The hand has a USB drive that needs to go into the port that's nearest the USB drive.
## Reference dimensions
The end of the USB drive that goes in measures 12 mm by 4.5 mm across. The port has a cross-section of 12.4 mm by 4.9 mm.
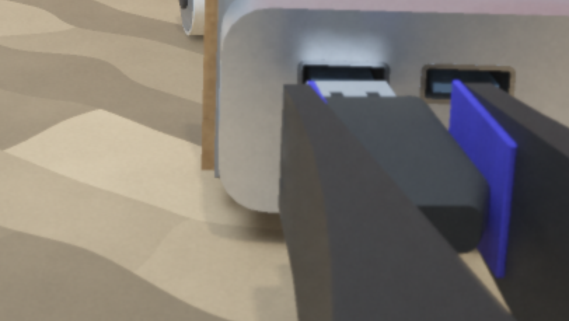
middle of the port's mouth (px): (343, 80)
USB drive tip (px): (345, 94)
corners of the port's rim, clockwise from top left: (302, 63), (385, 66), (383, 97), (301, 94)
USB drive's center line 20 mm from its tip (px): (377, 147)
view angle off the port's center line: 19°
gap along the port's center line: 0.0040 m
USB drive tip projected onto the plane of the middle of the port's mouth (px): (342, 86)
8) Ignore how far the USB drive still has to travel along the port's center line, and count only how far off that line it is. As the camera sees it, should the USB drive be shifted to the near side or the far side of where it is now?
the near side
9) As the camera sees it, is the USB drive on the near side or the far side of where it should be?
the far side
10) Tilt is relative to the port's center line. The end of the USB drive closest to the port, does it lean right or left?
It leans left.
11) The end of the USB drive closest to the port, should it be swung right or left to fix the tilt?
It should be swung right.
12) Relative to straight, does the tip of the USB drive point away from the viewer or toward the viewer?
toward
